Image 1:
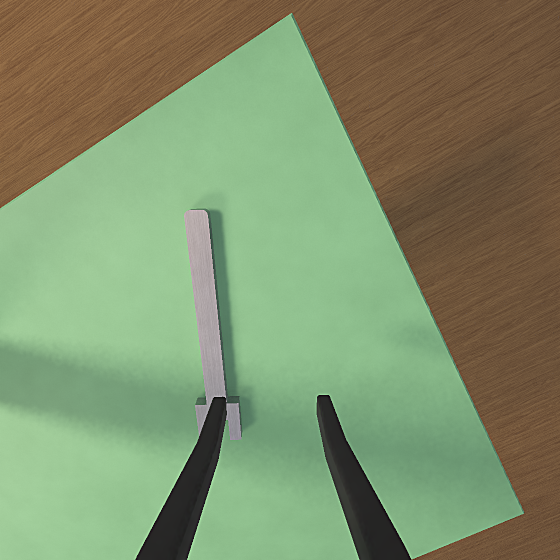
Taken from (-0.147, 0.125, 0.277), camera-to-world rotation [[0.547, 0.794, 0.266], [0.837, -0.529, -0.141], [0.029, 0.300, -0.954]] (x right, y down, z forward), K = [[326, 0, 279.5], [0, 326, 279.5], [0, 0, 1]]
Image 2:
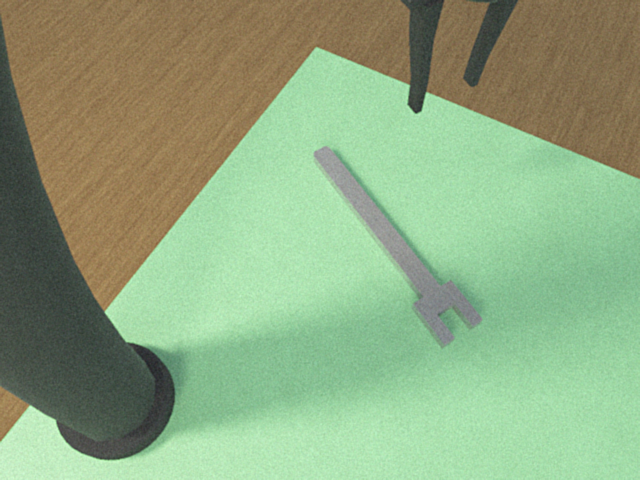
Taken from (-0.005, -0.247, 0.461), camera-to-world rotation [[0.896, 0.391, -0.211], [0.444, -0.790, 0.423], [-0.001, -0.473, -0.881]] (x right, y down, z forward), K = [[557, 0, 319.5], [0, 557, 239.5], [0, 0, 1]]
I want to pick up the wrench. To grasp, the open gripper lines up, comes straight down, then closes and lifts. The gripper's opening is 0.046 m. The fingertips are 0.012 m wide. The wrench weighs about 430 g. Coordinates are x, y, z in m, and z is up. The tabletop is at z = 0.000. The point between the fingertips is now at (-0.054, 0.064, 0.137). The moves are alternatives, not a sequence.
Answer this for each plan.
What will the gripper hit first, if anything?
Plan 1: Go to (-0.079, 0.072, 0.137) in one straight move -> Nothing
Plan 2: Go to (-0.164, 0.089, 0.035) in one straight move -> Nothing
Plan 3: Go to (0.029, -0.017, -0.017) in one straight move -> The wrench
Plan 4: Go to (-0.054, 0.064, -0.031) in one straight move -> The table
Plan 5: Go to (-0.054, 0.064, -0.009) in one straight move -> The table
